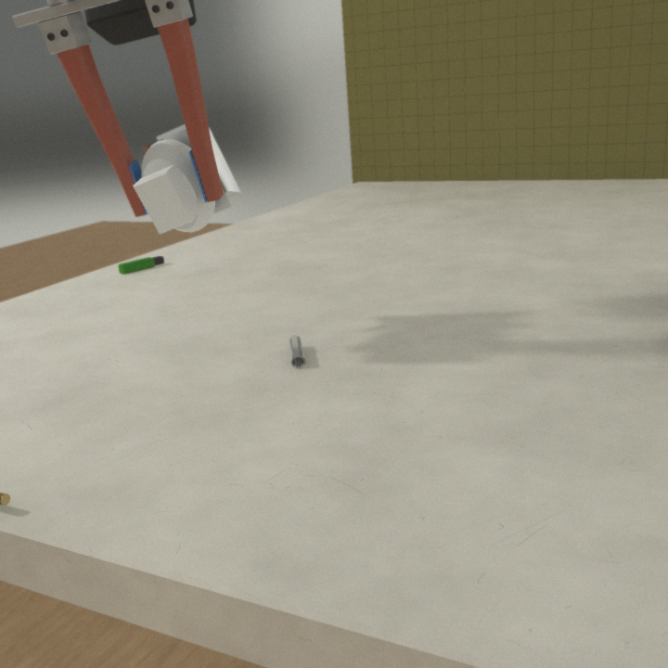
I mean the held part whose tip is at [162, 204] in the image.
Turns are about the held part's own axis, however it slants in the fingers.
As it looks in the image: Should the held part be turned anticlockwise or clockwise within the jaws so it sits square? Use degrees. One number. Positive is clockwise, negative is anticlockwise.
10
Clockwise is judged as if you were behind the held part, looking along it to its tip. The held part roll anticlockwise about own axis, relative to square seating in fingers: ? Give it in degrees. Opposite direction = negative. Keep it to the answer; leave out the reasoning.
-10
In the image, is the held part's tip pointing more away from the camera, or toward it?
toward
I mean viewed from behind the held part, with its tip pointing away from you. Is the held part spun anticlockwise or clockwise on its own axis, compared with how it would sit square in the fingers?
clockwise
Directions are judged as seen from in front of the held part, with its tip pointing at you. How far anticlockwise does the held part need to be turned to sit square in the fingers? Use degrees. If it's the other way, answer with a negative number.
-10
